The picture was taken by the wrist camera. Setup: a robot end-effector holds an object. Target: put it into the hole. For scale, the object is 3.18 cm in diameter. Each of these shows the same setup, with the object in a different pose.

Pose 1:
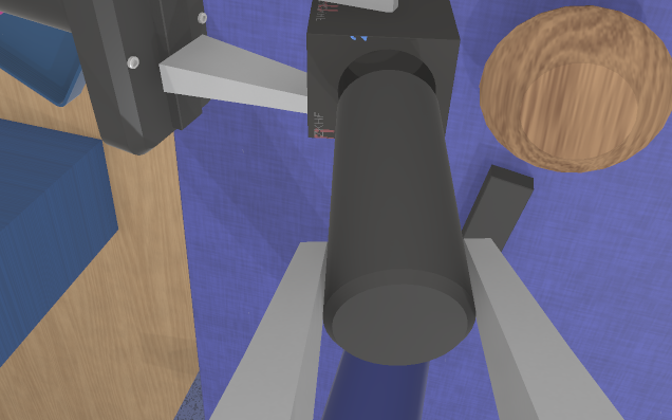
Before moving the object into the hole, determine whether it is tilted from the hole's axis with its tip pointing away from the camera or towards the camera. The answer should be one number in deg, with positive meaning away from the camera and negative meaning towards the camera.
0
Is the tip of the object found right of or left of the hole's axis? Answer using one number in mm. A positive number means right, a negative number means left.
0
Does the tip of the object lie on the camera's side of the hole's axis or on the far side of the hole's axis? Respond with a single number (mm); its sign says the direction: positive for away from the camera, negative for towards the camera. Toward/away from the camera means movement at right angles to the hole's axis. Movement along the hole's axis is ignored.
0
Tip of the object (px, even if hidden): (387, 109)
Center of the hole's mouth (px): (386, 92)
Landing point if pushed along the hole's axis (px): (386, 92)

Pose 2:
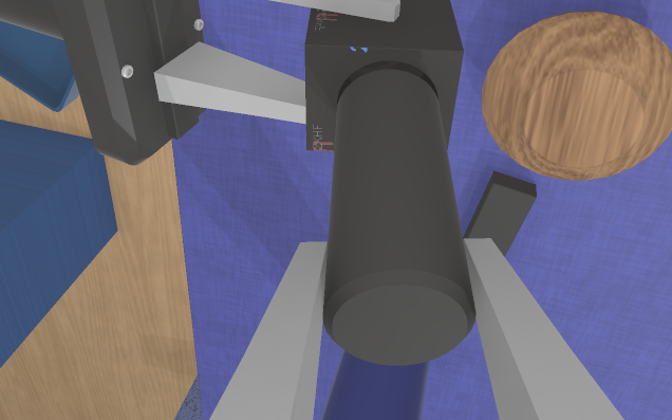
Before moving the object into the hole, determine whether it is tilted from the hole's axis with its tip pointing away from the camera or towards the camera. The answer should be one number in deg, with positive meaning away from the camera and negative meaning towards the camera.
0
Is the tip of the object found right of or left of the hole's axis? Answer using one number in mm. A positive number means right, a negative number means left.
0
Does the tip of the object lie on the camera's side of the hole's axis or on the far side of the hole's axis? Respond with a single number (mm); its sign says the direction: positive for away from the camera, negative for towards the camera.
0
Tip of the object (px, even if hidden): (388, 109)
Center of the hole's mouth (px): (387, 104)
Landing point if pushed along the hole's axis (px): (387, 104)

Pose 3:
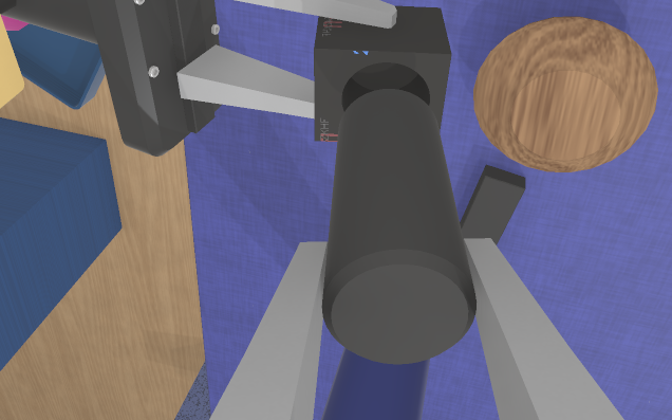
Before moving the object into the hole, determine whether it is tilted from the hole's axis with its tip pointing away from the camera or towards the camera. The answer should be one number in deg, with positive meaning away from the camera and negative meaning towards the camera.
8
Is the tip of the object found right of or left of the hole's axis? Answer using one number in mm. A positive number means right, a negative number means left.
0
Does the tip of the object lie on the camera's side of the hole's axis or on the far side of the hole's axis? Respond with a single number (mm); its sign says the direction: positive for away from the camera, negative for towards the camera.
-6
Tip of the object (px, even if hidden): (388, 131)
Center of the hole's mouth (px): (385, 100)
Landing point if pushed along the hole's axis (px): (385, 86)

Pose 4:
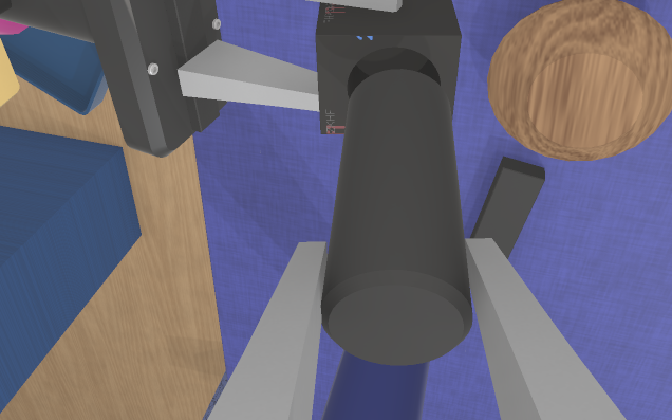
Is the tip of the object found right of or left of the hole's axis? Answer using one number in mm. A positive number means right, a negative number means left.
1
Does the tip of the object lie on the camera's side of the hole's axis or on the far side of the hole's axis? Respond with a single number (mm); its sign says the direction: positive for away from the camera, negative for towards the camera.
-4
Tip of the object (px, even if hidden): (398, 109)
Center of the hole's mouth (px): (393, 88)
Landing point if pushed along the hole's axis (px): (396, 77)

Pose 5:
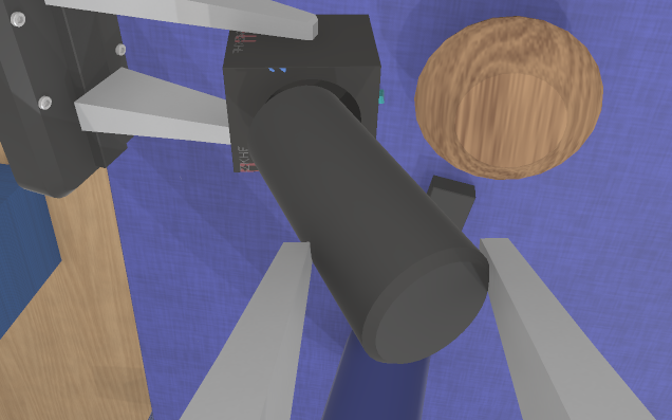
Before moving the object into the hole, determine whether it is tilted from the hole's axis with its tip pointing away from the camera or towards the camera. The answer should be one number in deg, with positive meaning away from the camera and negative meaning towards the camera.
3
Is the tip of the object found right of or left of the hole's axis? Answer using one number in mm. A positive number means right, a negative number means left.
-5
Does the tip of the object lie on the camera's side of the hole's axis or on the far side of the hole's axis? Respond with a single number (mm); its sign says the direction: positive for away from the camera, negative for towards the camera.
-3
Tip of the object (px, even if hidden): (295, 129)
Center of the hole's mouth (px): (311, 122)
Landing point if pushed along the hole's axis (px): (295, 115)

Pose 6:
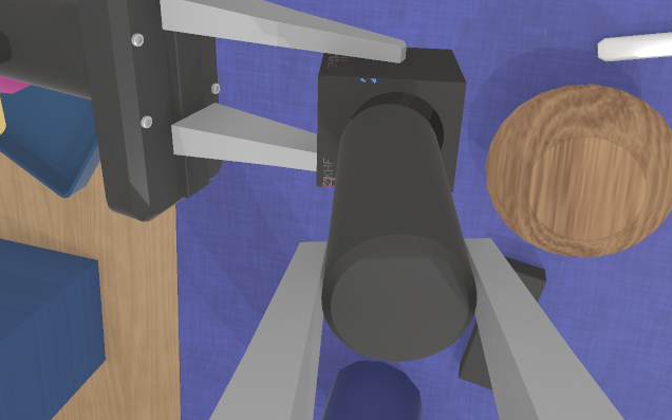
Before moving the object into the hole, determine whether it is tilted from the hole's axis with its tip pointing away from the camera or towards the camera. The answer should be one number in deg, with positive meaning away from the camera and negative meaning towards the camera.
2
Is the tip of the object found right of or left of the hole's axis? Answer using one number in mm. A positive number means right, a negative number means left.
-3
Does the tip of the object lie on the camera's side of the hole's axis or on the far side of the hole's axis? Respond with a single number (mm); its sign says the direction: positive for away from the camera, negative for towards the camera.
1
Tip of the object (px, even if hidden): (388, 147)
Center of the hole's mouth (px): (395, 137)
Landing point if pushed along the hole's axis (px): (387, 141)

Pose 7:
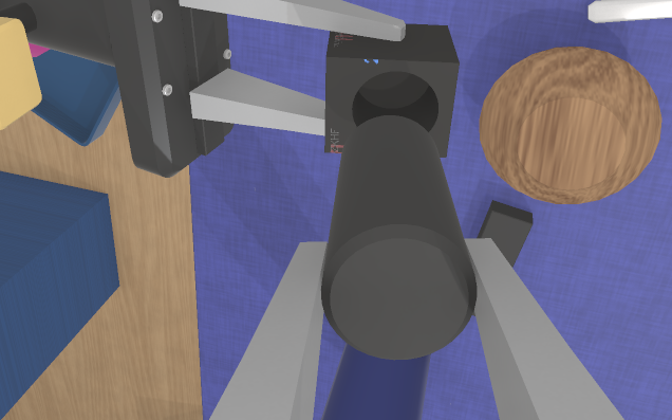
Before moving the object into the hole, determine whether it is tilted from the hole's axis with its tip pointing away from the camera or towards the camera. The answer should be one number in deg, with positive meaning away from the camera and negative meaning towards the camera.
13
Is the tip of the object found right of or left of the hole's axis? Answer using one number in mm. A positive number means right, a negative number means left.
-3
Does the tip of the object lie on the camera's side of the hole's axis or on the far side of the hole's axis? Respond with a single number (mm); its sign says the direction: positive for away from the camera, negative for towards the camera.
2
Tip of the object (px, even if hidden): (389, 159)
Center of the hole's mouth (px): (395, 110)
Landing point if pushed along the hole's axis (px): (387, 114)
